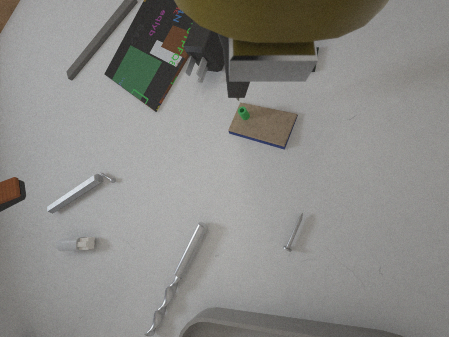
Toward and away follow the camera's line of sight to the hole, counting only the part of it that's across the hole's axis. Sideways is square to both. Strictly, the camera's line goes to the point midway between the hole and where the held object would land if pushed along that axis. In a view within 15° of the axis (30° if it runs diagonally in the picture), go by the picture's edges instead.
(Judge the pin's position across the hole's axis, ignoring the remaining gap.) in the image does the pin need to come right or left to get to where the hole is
left
